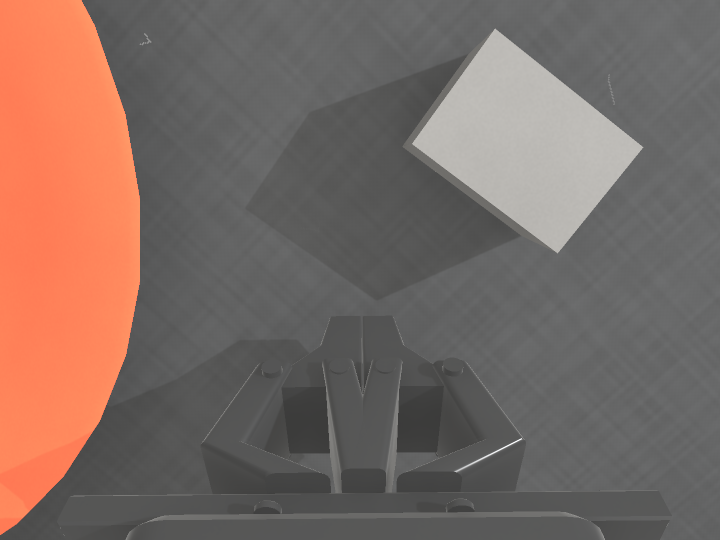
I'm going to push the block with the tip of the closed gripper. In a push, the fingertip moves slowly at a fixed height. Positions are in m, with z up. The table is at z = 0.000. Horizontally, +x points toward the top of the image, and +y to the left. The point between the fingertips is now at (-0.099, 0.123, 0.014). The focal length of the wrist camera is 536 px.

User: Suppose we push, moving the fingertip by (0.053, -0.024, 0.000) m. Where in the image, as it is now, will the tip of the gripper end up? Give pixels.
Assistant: (456, 149)

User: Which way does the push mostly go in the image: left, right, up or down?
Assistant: up

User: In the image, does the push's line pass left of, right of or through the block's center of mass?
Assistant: Left of it

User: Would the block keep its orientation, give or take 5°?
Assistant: No
